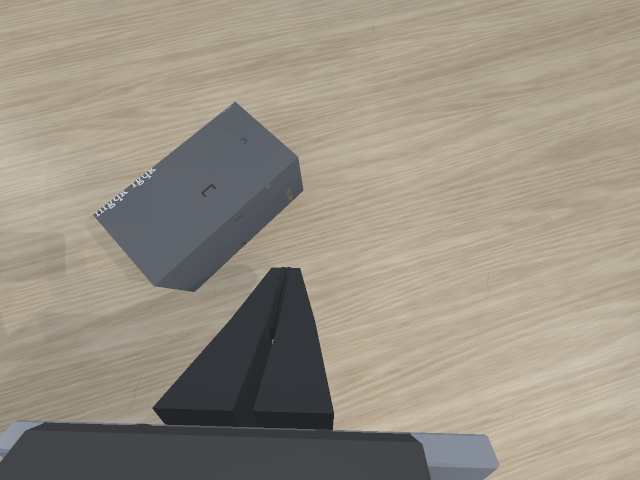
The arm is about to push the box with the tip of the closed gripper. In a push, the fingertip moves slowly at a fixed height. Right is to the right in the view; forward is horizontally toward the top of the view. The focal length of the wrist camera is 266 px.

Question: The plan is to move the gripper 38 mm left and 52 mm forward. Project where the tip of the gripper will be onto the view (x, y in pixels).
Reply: (214, 169)

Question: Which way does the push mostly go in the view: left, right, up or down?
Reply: up

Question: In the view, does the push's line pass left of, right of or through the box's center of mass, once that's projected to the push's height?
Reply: Right of it

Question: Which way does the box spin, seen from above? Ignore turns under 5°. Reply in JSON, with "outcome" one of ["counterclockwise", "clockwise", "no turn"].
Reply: {"outcome": "counterclockwise"}
